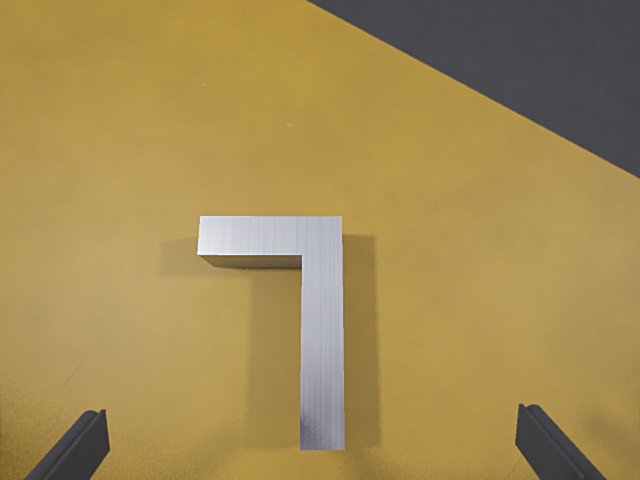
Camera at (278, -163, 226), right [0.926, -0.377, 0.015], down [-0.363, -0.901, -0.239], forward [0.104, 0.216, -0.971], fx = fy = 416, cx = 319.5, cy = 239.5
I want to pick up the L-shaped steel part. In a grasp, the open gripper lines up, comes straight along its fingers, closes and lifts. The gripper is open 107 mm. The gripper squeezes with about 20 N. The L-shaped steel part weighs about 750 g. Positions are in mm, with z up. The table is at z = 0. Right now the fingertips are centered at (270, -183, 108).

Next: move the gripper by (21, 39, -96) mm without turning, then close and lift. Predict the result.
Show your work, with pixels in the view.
Open fingertips: (219, 296) and (427, 295)
Their height above the table: 11 mm
Way in: clear.
The fingers overlap it by 27 mm from their tips.
Width at the pads: 19 mm
Once gripped, the pads press on it head-on.
Weight: about 750 g
Center of mass: (299, 299)
The pads can hold that.
Answer: It's held firmly, and lifts cleanly.

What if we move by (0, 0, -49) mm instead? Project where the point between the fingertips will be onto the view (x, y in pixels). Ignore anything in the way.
(313, 401)

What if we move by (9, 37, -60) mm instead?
(301, 301)

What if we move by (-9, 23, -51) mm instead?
(271, 352)
